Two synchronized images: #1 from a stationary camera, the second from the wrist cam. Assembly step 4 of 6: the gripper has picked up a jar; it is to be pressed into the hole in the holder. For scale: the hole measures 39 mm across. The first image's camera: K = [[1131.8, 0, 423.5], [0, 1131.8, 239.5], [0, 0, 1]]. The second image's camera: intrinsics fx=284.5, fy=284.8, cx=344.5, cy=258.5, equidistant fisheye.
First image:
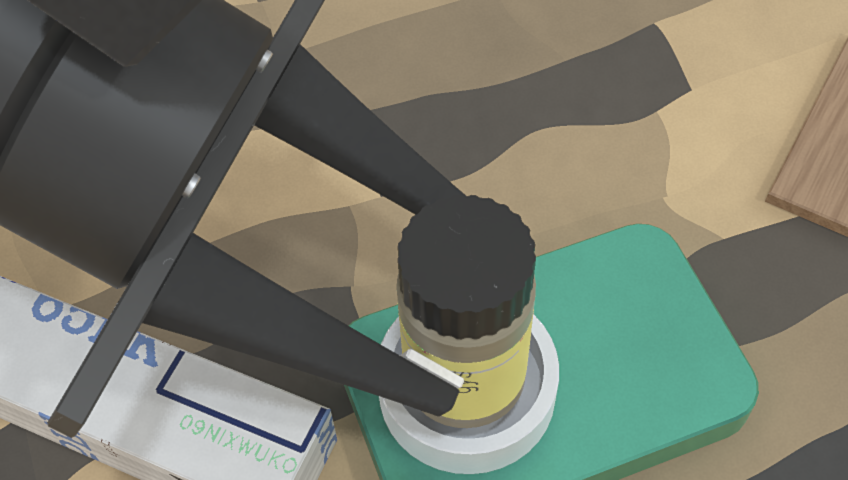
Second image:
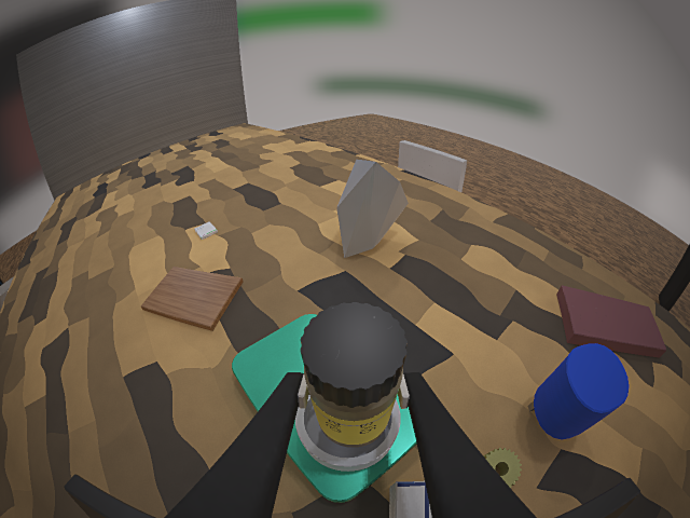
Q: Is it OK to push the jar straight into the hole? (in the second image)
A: Yes. It's lined up and straight, so slide it straight in.
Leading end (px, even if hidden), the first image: (464, 375)
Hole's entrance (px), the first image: (467, 367)
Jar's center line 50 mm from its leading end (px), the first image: (466, 275)
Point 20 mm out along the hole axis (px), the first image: (468, 330)
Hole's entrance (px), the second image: (347, 416)
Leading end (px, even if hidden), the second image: (353, 416)
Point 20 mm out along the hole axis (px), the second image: (347, 399)
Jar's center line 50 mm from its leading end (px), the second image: (353, 359)
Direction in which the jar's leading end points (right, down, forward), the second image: [0.02, 0.78, 0.62]
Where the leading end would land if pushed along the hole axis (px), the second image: (353, 416)
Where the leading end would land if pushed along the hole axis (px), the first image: (464, 375)
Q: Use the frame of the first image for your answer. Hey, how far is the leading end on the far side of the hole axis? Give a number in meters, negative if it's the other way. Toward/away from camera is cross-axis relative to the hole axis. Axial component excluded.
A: -0.0023
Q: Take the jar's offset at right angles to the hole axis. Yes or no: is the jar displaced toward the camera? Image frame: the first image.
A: Yes
